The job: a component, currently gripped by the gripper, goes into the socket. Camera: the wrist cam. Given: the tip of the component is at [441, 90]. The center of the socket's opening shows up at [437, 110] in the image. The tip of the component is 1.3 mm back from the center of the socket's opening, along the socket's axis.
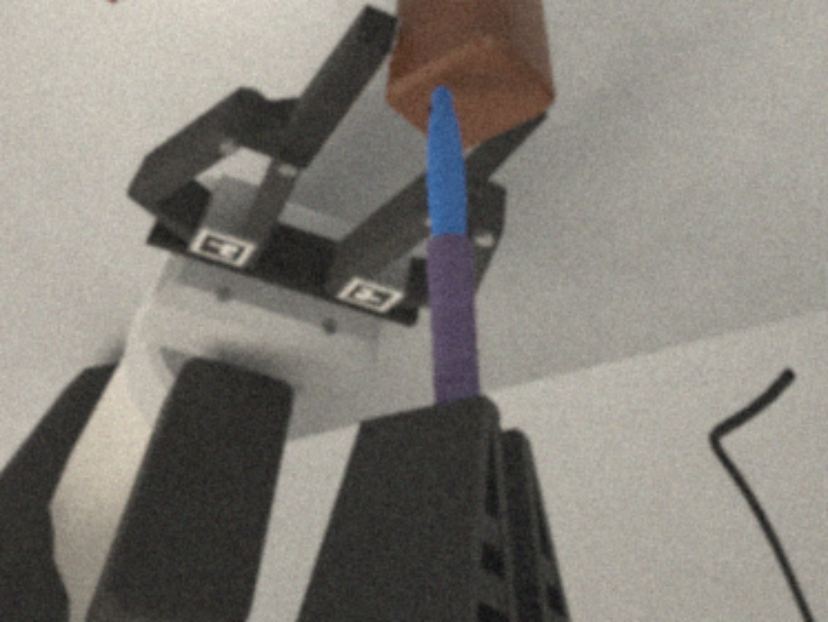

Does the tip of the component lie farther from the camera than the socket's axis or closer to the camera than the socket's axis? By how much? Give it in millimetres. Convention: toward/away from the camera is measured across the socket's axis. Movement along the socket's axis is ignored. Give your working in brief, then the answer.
Tip at [441, 90], socket at [437, 110]
Gap along the axis ≈ 1.3 mm
Pushed straight in, it lands at [442, 85]
Its miss has a component of 24.9 px closer to the camera
Scale that way ≈ 3.45 px/mm
Offset = 24.9 / 3.45 = 7.2 mm
Answer: Closer, 7.2 mm

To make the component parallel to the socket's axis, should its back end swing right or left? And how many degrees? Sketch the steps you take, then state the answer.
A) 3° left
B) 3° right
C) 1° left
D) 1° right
Tip at [441, 90]
50 mm back along its center line: [455, 357]
If it were straight, that would be at [433, 358]
The difference has a component of 21.9 px right
At about 7.22 px/mm, that's 21.9 / 7.22 = 3.0 mm
Its back end leans asin(3.0 / 50) = 3° that way, so its tip points left
Answer: A
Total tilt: 3°
